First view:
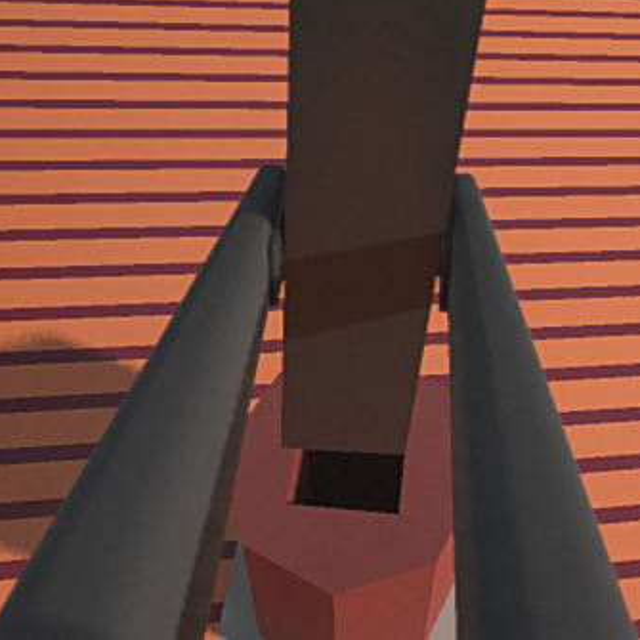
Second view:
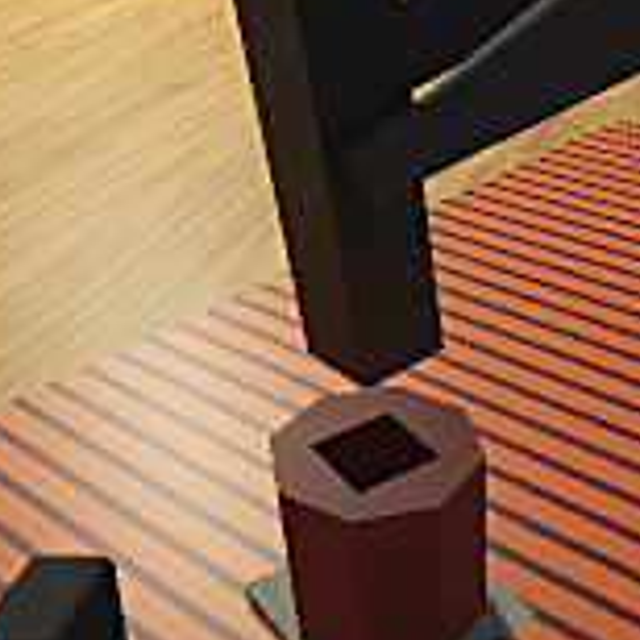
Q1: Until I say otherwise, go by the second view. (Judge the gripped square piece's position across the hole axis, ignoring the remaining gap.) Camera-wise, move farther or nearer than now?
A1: Nearer

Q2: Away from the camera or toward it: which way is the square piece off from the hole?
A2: away

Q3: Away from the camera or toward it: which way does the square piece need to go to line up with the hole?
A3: toward

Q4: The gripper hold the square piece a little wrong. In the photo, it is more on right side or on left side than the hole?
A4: Right side

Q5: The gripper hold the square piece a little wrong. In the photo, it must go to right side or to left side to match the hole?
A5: Left side

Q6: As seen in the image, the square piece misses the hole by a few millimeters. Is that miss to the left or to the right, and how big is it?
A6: To the right, 2.0 mm

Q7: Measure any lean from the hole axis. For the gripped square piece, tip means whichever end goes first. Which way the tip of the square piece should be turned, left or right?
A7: It should be turned to the left.

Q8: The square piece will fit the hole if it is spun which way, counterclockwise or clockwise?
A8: clockwise

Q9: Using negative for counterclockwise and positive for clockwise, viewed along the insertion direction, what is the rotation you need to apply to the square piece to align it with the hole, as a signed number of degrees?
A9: +4°

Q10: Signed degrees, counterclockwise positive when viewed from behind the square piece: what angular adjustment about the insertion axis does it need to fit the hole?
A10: -4
